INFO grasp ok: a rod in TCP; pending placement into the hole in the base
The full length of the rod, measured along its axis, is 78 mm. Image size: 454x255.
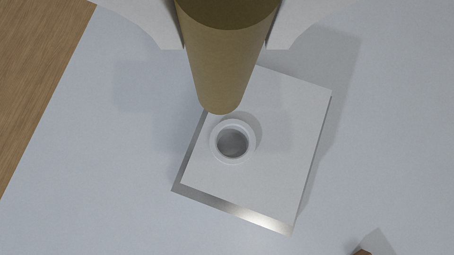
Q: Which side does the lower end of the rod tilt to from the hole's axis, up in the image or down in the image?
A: Up

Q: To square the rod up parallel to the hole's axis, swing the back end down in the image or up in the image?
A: Up
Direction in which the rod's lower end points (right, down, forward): [-0.04, 0.14, 0.99]

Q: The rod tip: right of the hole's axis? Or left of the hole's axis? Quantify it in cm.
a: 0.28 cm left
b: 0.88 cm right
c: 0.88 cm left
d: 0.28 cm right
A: c

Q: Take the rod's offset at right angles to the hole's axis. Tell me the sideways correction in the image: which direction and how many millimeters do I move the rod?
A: Right, 8.8 mm
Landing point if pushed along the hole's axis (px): (221, 129)
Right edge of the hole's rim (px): (249, 141)

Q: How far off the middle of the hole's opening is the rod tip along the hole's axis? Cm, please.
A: Can't tell exactly when looking along the axis: about 7.40 to 9.50 cm. A side view would settle it.
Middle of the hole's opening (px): (232, 141)
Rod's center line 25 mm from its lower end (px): (221, 74)
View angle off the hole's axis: 11°

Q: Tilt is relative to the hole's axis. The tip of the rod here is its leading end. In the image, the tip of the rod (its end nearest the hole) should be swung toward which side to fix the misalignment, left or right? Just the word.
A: right

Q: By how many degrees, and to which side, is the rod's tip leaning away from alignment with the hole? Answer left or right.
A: 2 degrees, left
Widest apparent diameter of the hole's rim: 33 px
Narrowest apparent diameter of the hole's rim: 32 px

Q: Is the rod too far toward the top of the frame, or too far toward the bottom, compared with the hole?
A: Too far toward the top

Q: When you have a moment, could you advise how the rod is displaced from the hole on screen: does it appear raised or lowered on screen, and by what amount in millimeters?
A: Raised, 9.8 mm
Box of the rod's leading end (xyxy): [197, 71, 242, 114]
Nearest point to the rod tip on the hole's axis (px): (237, 111)
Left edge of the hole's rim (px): (216, 141)
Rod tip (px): (219, 92)
